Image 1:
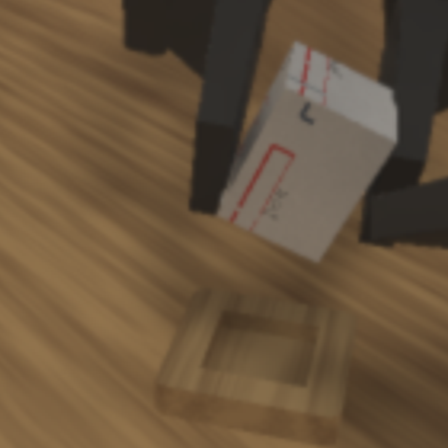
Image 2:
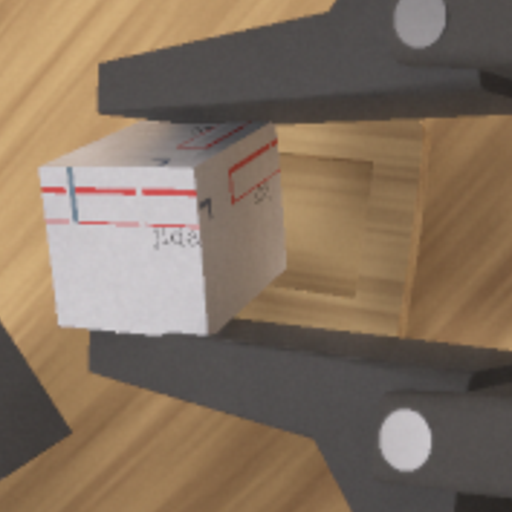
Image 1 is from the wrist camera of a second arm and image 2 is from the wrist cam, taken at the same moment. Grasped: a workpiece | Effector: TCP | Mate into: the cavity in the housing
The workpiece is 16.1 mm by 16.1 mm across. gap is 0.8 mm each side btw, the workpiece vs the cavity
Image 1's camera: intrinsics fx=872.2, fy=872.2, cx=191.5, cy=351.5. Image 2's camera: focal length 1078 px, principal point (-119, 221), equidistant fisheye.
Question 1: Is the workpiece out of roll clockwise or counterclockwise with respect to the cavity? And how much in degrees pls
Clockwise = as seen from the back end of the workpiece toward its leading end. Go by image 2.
Counterclockwise, 5°
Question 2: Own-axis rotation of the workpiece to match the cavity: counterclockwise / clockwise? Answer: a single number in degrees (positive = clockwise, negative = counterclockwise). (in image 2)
5
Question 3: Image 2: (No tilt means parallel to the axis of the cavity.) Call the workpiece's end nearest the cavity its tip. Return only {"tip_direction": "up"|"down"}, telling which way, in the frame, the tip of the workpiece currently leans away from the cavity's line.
{"tip_direction": "up"}
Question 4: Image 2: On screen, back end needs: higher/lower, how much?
Higher, 22°
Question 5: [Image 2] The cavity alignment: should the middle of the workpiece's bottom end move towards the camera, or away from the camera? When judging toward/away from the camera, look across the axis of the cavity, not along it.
Towards
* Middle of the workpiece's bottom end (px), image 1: (272, 211)
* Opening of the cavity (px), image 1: (262, 346)
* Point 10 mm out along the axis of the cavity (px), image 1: (267, 297)
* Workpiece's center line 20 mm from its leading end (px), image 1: (339, 96)
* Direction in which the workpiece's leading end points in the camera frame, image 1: [-0.39, 0.67, 0.63]
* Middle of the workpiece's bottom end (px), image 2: (212, 193)
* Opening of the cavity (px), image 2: (300, 221)
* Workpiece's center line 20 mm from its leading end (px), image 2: (128, 248)
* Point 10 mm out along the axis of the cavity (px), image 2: (277, 213)
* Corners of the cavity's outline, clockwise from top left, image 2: (246, 148), (373, 161), (354, 299), (228, 279)
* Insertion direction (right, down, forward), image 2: [0.62, 0.09, 0.78]
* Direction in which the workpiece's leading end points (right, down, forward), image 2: [0.64, -0.28, 0.71]
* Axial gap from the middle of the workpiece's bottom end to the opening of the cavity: 26.7 mm
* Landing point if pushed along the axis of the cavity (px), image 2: (284, 217)
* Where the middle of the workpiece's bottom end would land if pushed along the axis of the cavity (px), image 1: (257, 353)
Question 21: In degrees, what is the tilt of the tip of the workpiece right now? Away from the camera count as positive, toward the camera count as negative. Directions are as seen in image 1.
+4°
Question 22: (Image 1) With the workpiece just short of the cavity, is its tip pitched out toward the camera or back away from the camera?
Back away from the camera
